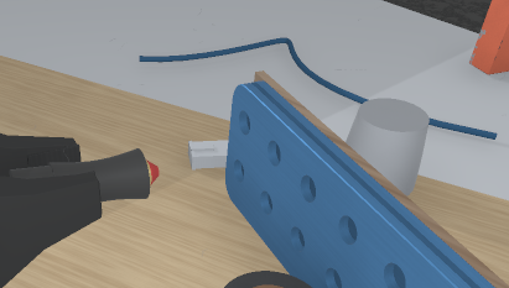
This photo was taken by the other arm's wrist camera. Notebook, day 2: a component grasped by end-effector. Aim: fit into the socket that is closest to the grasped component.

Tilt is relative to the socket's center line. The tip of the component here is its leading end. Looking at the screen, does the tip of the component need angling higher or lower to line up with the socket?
Higher

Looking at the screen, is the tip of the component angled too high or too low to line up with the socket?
Too low

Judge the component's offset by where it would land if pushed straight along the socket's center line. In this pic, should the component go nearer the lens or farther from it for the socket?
Farther

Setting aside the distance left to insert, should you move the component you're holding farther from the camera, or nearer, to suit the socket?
Farther

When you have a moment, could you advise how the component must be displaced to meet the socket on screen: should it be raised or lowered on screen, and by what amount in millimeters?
Lowered, 2.8 mm

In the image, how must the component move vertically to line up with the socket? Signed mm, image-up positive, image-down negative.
-2.8 mm

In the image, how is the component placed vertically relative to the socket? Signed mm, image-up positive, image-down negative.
+2.8 mm
